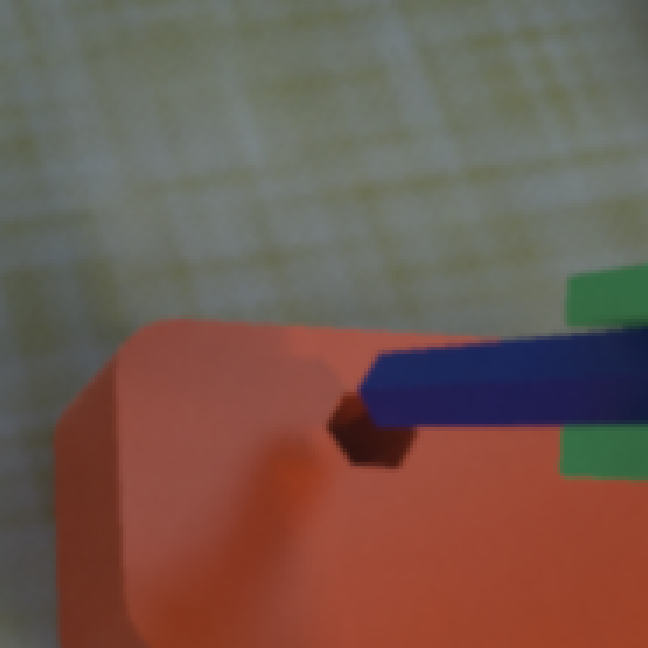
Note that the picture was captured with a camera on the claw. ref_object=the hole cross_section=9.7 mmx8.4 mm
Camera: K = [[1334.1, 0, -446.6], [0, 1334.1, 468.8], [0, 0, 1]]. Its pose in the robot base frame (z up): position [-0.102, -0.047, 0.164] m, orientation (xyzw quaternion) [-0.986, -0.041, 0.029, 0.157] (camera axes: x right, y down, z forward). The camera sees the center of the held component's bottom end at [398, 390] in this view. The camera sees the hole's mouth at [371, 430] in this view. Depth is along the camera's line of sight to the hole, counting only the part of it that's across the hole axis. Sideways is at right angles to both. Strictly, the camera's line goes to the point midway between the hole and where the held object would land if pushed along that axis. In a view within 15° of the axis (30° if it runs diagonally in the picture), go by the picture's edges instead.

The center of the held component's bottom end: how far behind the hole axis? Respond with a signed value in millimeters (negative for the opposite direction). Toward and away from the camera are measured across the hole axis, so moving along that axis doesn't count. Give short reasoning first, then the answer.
Tip at [398, 390], hole at [371, 430]
Gap along the axis ≈ 10.9 mm
Pushed straight in, it lands at [343, 426]
Its miss has a component of 19.1 px toward the viewer
Scale that way ≈ 8.45 px/mm
Offset = 19.1 / 8.45 = 2.3 mm
Answer: -2.3
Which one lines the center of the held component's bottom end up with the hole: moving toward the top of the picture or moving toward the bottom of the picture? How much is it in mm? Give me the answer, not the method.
1.9 mm down
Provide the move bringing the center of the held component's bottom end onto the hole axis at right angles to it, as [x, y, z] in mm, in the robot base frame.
[2.9, -0.2, 0.0]
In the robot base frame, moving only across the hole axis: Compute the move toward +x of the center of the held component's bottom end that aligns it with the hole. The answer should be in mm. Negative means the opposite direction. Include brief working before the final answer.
Move toward the bottom of the picture ≈ 1.9 mm, along [0.60, -0.80, 0.00]
Move away from the viewer ≈ 2.3 mm, along [0.80, 0.60, 0.00]
x: 1.9 × 0.6 + 2.3 × 0.8 = 3.0 mm
Answer: 3.0
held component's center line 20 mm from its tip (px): [537, 383]
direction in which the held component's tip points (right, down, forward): [0.03, -0.03, 1.00]
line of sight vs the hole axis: 34 deg
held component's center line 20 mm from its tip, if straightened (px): [525, 306]
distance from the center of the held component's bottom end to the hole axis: 3.0 mm
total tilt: 20 deg
